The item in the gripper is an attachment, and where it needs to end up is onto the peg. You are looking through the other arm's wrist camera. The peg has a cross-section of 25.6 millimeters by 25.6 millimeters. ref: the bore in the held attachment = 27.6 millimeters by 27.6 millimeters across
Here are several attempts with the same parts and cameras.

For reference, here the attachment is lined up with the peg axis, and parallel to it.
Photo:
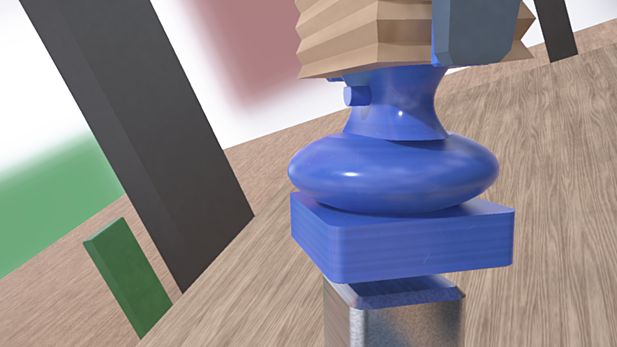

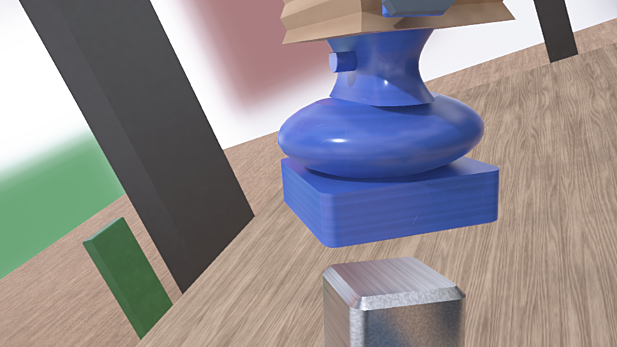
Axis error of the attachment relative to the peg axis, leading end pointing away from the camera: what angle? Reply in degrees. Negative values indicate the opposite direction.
5
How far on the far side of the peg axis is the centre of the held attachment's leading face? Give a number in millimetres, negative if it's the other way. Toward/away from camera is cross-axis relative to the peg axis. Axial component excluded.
5
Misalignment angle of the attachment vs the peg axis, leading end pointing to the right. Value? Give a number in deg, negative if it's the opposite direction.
1
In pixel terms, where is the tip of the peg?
[389, 274]
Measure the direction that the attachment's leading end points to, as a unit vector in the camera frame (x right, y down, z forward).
[0.08, 0.96, 0.26]

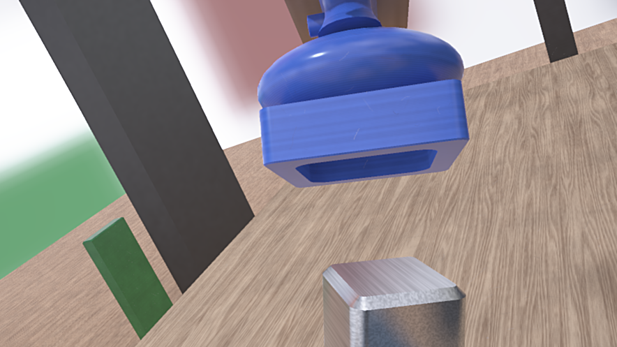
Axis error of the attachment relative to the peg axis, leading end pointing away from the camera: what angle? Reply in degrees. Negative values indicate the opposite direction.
-17
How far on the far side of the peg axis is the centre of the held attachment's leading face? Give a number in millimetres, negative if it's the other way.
-2
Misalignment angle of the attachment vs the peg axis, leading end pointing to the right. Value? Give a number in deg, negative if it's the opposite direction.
6
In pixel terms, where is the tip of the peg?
[389, 274]
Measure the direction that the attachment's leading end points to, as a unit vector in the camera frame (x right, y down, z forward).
[0.09, 0.99, -0.14]

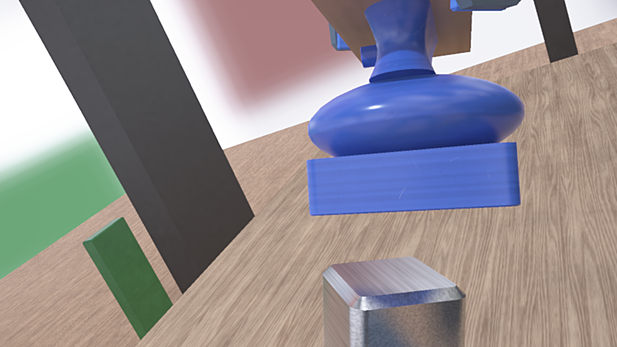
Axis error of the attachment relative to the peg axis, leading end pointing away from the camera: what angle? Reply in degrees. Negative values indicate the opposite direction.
-11
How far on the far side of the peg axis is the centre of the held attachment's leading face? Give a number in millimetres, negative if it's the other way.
-2
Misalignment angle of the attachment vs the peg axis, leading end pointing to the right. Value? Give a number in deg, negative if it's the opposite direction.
4
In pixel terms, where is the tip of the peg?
[389, 274]
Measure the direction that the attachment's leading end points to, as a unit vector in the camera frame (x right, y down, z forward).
[0.06, 1.00, -0.02]

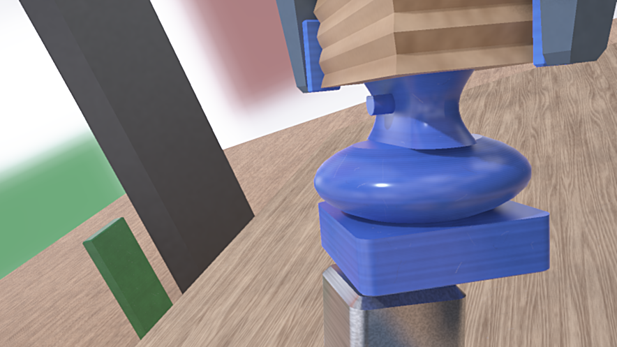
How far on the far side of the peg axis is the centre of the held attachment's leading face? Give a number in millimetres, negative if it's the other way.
0
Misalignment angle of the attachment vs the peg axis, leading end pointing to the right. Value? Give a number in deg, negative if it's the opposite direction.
3
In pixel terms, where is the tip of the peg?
[389, 274]
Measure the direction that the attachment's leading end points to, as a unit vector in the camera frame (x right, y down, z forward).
[0.10, 0.98, 0.17]
